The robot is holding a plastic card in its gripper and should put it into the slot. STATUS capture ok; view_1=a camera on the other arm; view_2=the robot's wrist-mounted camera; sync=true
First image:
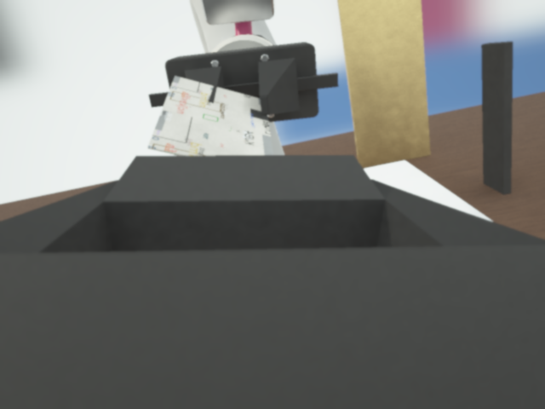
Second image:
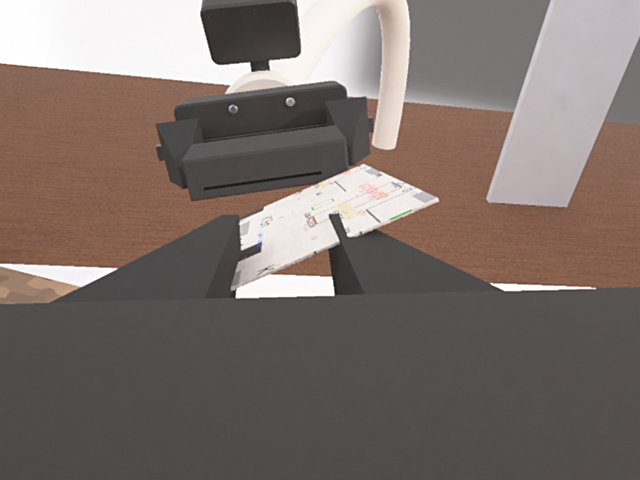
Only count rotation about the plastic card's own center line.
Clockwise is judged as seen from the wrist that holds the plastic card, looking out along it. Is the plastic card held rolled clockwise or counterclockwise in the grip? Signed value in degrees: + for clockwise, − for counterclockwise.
-22.8
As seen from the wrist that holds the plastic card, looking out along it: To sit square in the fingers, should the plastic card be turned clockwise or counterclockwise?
clockwise
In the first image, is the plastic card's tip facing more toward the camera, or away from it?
toward
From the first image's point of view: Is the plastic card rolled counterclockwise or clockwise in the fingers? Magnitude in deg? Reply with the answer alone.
22.8° clockwise
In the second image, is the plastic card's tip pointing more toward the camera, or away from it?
away
